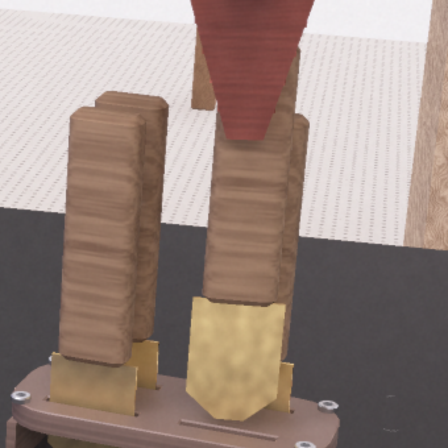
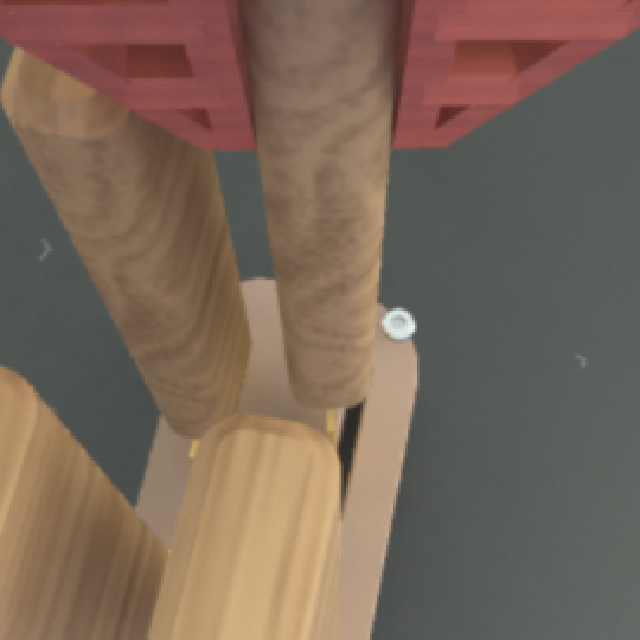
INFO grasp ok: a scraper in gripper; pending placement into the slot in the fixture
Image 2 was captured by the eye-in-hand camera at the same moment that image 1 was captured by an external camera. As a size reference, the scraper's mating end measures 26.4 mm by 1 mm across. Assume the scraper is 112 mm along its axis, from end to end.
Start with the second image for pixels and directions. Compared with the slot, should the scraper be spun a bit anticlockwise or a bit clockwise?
clockwise

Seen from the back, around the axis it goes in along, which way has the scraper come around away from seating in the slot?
Counterclockwise

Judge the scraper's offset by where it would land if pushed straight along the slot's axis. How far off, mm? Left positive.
2.9 mm

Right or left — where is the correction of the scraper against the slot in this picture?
Right

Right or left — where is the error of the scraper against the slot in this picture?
Left
